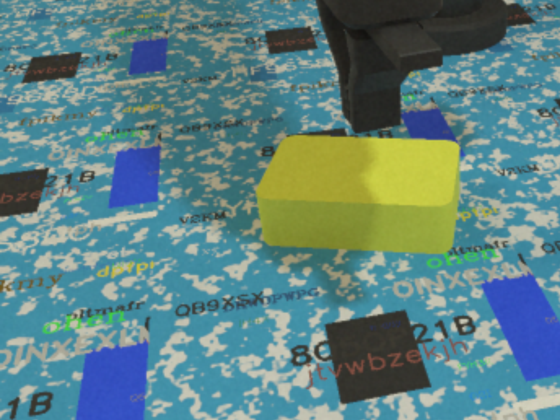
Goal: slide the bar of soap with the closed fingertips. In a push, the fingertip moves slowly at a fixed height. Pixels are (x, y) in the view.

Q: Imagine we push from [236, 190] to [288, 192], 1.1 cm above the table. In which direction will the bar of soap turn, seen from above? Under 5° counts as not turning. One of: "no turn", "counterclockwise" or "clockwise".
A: no turn
